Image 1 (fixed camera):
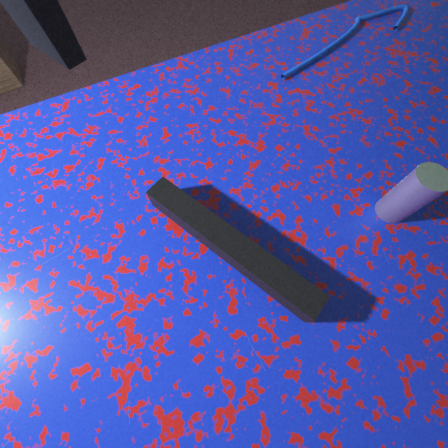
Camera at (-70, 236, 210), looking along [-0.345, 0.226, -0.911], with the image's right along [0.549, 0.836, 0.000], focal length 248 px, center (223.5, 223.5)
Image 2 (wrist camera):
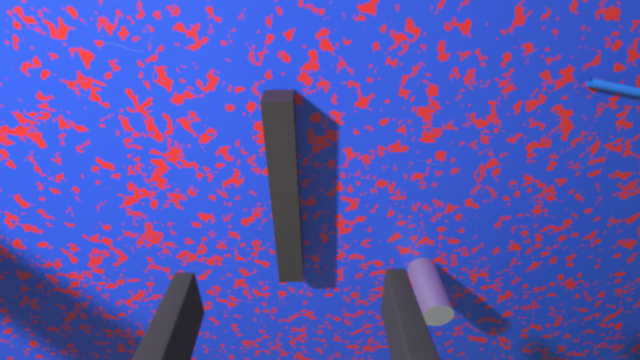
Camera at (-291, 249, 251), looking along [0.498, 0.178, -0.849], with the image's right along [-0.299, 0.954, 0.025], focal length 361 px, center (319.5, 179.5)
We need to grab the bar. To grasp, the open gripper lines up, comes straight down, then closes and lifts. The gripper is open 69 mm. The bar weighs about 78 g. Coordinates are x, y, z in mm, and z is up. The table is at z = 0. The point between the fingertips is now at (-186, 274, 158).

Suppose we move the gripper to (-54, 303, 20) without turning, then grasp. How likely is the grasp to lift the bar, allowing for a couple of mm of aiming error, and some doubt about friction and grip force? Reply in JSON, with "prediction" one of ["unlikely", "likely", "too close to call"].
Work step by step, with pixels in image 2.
Open fingertips: (252, 273) and (329, 271)
Their height above the table: 20 mm
Way in: clear.
The fingers overlap it by 4 mm from their tips.
Width at the pads: 21 mm
Once gripped, the pads press on it head-on.
Weight: about 78 g
Center of mass: (285, 197), 76 mm horizontally from the middle of where it's gripped
The pads can hold that.
Answer: {"prediction": "likely"}
